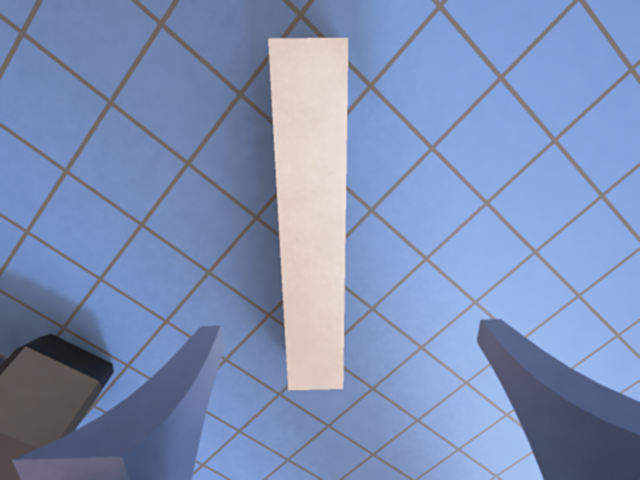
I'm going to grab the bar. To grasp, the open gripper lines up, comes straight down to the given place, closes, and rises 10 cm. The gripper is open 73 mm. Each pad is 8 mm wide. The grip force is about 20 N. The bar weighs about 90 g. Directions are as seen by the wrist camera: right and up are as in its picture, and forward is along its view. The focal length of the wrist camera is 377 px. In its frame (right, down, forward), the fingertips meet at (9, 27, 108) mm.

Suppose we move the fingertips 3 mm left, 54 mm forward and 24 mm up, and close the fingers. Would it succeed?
Yes.

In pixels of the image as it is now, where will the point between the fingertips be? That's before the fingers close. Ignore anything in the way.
(333, 246)
